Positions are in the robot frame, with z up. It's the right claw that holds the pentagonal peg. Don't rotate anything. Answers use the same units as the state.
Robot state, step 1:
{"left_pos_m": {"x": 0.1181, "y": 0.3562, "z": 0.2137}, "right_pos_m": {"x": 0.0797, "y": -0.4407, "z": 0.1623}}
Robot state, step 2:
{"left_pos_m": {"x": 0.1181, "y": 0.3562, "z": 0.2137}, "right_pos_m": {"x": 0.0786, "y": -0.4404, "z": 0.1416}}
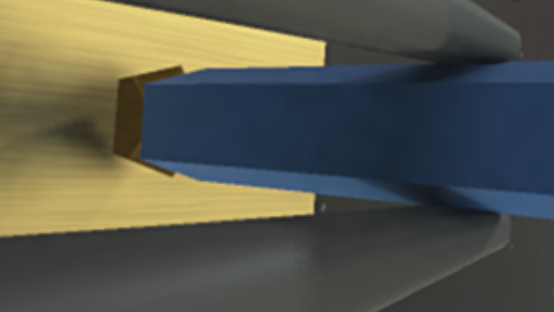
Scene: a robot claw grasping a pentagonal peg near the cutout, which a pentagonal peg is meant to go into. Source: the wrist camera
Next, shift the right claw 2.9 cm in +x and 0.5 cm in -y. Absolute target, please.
{"x": 0.1076, "y": -0.4454, "z": 0.1416}

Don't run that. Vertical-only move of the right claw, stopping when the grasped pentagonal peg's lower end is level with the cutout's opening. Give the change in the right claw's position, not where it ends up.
{"x": 0.0000, "y": 0.0000, "z": -0.0169}
